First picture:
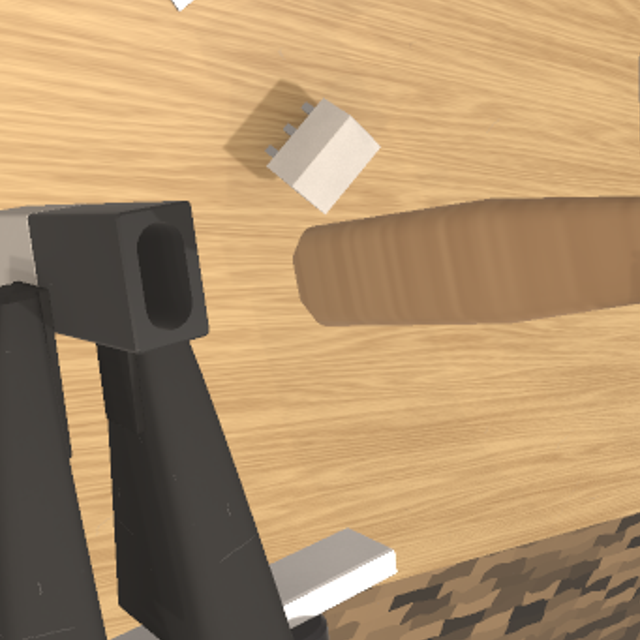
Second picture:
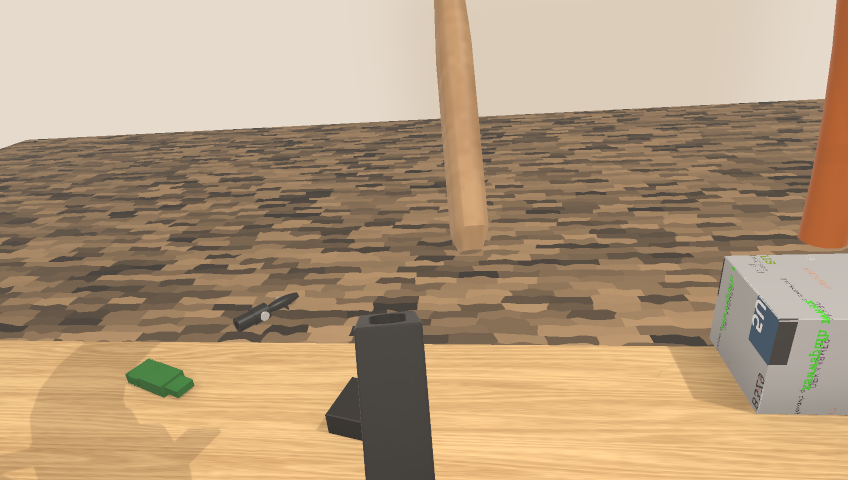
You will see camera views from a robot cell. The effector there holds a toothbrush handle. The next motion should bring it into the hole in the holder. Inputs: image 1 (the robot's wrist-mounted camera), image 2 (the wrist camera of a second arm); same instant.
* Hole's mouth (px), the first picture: (165, 276)
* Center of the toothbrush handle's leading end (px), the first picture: (306, 277)
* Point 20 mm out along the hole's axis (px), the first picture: (236, 283)
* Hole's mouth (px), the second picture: (387, 318)
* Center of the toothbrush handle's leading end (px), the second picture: (470, 252)
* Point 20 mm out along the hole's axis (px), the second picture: (379, 214)
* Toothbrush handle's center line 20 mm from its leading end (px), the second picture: (461, 149)
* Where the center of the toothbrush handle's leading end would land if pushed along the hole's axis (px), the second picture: (475, 312)
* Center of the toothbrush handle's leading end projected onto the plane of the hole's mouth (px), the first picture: (264, 273)
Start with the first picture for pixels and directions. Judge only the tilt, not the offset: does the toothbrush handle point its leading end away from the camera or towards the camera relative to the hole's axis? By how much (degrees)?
1° away
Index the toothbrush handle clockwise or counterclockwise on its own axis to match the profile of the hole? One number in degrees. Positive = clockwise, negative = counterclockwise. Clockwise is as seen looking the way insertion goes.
0
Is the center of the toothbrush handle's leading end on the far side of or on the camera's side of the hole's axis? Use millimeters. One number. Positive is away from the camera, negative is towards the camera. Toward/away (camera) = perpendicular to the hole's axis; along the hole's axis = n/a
17
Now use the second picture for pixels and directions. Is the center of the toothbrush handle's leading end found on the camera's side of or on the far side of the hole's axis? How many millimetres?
2 mm to the camera's side
